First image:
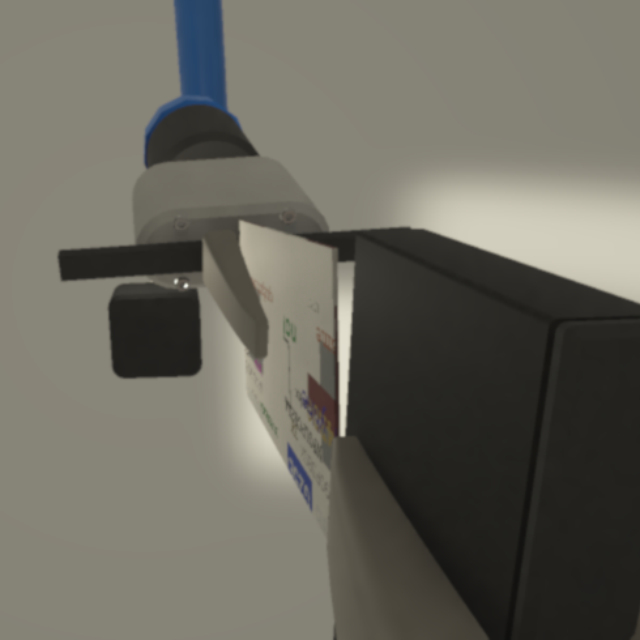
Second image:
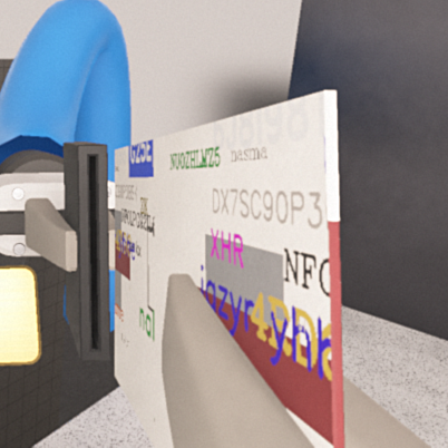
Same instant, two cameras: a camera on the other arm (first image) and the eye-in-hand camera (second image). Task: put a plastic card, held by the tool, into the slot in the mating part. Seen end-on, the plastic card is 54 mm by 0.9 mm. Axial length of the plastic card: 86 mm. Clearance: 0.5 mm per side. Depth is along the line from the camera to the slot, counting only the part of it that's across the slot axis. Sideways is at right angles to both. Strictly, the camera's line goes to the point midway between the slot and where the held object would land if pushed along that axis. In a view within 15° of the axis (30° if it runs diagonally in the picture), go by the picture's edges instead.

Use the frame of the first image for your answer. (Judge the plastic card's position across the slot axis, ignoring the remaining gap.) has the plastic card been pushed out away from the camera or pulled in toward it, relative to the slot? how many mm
pushed out away from the camera, 3.6 mm

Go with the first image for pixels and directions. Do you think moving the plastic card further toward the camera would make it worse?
No

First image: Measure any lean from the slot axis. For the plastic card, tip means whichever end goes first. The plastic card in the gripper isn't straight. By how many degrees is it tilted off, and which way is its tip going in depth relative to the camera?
4°, tip toward the camera

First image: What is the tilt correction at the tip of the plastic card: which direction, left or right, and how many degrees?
Left, 3°

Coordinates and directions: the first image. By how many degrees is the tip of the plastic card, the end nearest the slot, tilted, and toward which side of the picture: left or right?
3° to the right
